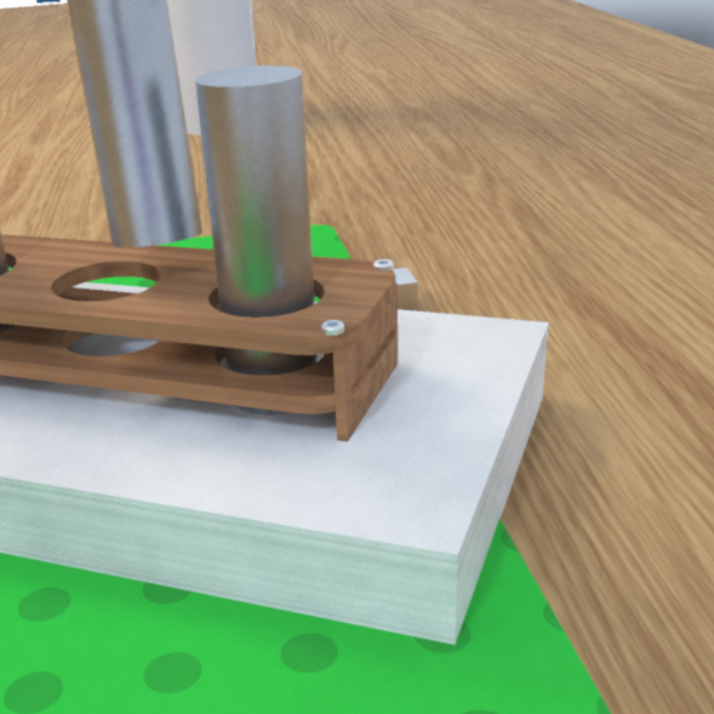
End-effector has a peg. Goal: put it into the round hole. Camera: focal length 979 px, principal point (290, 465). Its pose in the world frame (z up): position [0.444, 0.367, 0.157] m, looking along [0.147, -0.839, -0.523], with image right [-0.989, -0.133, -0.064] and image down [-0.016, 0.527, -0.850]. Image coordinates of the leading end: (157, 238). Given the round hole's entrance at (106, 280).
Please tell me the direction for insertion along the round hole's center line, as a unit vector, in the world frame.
[0.00, 0.00, -1.00]
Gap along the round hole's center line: 11.0 mm
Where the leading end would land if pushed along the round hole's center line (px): (162, 274)
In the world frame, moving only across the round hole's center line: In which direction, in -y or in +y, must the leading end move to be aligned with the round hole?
+y
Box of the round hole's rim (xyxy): [51, 261, 160, 301]
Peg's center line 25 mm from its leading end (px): (142, 147)
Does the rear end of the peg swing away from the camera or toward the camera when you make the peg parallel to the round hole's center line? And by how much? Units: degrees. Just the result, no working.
Toward, 10°
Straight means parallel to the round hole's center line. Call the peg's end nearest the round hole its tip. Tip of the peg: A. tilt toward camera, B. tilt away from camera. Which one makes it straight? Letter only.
B
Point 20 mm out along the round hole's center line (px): (94, 213)
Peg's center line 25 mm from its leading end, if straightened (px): (145, 149)
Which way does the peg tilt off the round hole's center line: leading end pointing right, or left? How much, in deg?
Right, 1°
